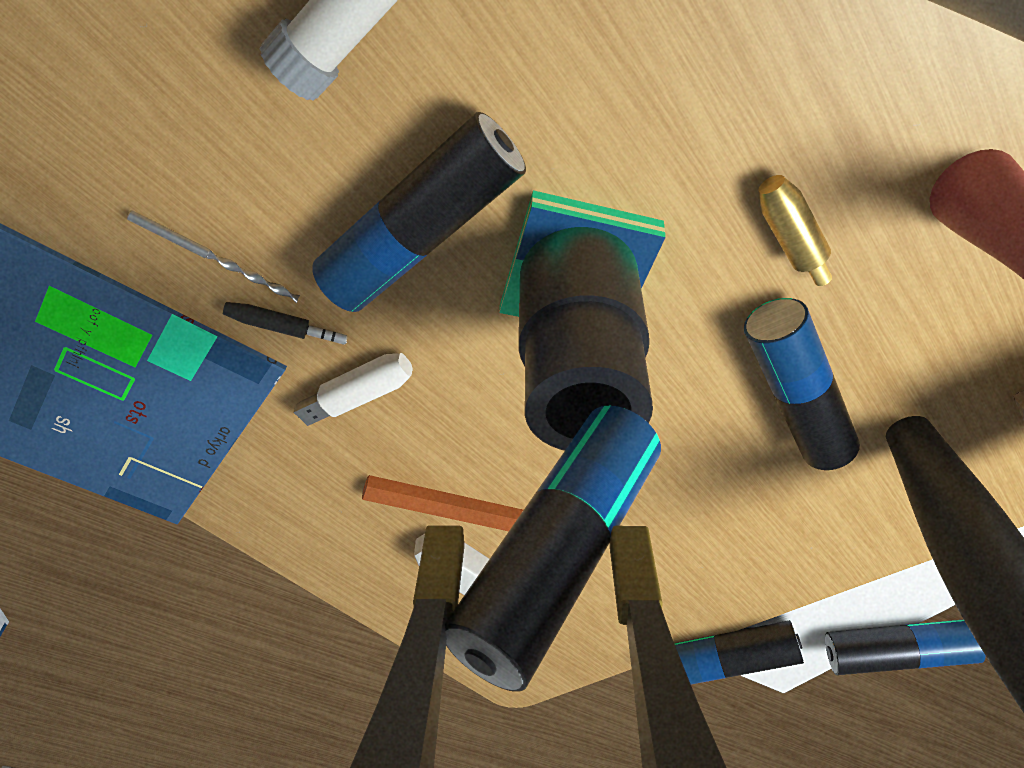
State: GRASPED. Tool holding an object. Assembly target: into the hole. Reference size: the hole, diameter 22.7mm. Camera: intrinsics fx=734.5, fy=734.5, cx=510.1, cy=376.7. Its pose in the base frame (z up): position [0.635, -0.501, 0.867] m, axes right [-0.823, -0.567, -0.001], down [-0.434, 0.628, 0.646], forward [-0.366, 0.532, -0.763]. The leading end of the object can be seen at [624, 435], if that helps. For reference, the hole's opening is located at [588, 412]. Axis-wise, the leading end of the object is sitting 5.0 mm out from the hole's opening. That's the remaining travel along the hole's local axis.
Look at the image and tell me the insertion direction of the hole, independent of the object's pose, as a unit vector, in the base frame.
[0.03, -0.08, -1.00]
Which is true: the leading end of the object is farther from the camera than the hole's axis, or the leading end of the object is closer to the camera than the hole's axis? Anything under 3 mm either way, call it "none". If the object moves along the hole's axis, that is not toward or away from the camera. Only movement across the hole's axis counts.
Farther
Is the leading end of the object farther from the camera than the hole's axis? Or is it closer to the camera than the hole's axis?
Farther
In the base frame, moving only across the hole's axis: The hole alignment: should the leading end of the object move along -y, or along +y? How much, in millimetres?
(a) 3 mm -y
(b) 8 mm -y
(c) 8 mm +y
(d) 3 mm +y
d
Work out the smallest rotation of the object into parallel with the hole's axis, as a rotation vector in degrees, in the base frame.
[17, -24, 2]
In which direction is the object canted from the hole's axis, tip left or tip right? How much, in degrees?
Right, 29.1°
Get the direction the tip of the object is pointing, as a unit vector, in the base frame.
[-0.38, -0.35, -0.86]
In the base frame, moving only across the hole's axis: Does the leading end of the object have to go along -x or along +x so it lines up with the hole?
+x
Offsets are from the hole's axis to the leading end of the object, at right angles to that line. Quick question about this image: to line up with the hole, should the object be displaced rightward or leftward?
It should be displaced leftward.
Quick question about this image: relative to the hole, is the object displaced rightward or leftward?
It's displaced rightward.
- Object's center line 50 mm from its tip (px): [530, 583]
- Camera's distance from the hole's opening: 19.6 cm
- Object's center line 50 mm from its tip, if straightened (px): [644, 612]
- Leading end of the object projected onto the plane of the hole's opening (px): [622, 421]
